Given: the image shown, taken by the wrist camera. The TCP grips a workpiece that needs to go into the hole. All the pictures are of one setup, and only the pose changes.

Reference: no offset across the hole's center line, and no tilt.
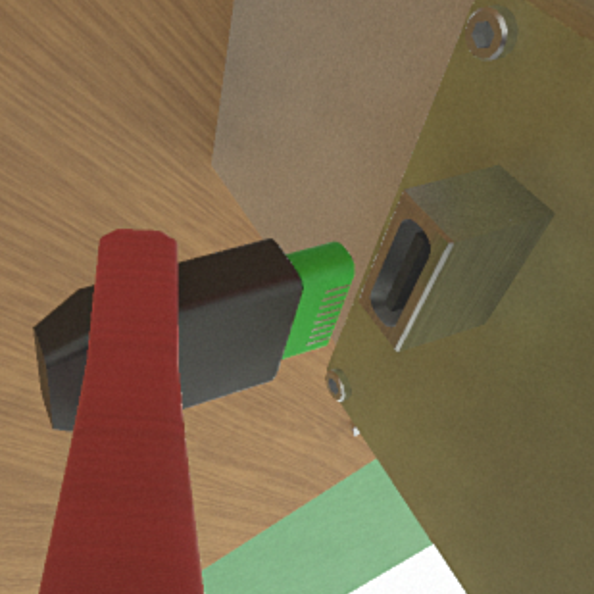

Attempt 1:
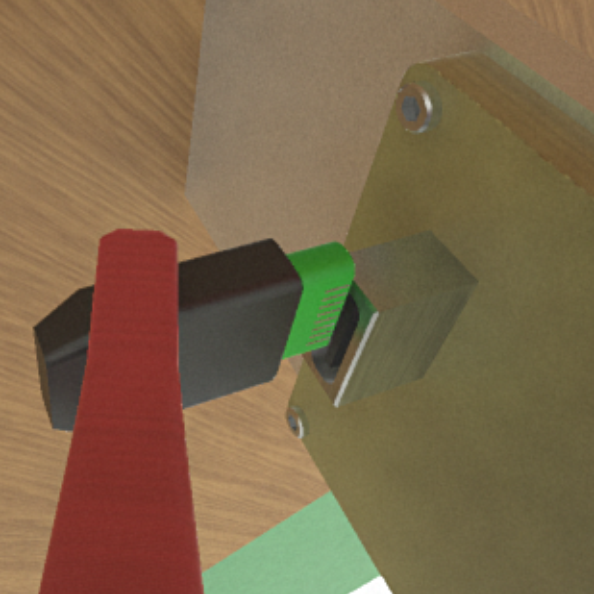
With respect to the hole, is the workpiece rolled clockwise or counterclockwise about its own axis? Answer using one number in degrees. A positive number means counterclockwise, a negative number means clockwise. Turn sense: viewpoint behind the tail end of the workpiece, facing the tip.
0
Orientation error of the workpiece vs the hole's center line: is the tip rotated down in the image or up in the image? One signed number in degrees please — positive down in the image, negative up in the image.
0
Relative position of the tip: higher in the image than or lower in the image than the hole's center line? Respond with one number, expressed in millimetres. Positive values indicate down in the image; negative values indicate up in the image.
-5.4
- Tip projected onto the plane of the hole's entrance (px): (344, 291)

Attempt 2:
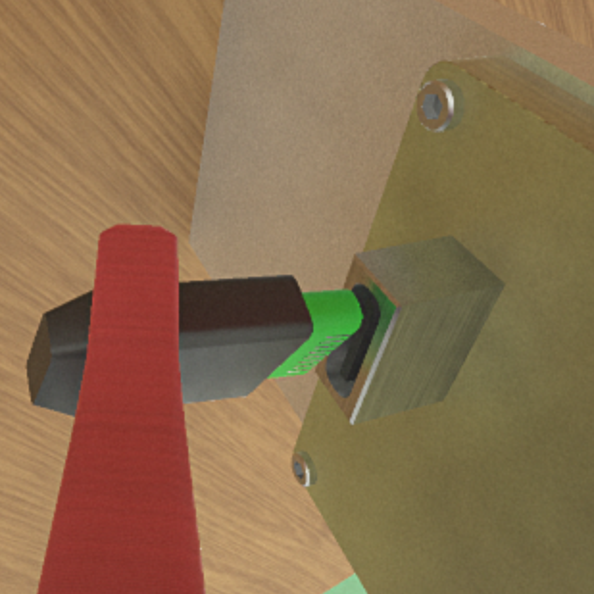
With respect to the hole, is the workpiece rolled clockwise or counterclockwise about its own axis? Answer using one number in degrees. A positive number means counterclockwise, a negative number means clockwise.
-19
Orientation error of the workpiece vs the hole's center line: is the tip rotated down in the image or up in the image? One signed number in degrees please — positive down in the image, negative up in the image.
6
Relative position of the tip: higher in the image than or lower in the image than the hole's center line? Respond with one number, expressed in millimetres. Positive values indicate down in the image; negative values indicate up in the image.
-2.0
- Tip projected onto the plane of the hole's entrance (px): (341, 329)

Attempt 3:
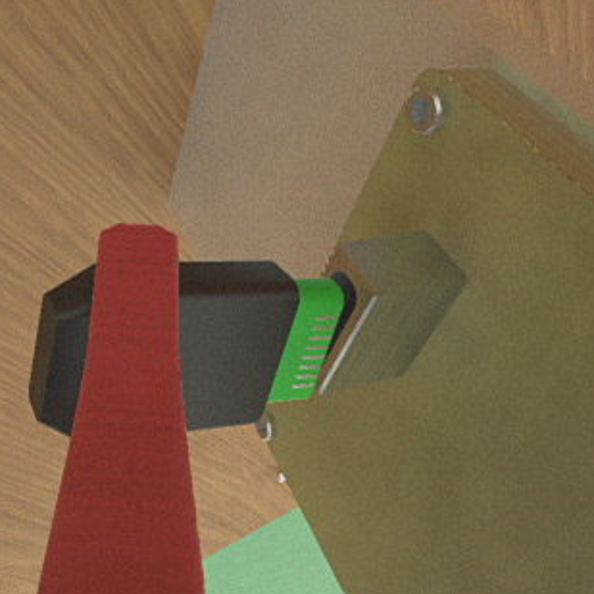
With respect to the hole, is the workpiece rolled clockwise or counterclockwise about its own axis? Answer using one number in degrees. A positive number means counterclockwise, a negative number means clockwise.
16
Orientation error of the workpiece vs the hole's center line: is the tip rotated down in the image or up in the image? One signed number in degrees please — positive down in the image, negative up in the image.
6
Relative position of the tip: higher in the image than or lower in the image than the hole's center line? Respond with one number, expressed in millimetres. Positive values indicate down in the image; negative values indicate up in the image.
2.0
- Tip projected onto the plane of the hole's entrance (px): (346, 333)

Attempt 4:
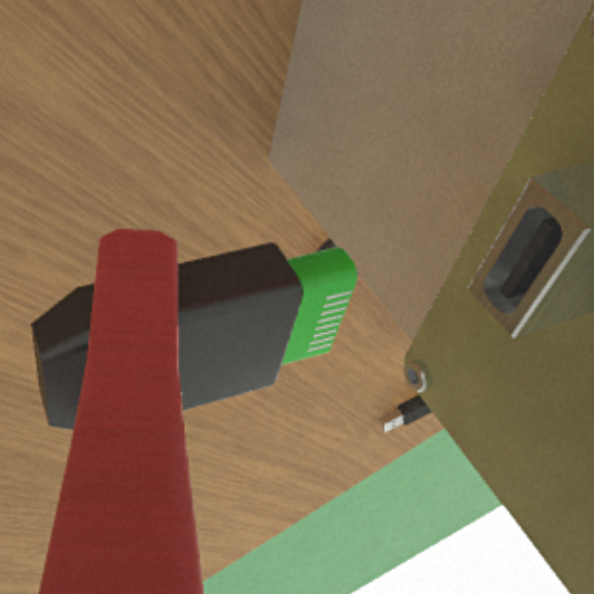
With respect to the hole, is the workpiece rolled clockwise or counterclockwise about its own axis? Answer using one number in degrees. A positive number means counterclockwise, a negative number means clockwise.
0
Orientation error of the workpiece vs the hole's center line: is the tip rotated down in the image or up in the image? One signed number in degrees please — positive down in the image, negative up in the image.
2
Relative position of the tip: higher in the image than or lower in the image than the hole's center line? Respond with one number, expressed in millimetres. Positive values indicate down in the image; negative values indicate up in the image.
-2.2
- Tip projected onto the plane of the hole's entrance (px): (507, 250)
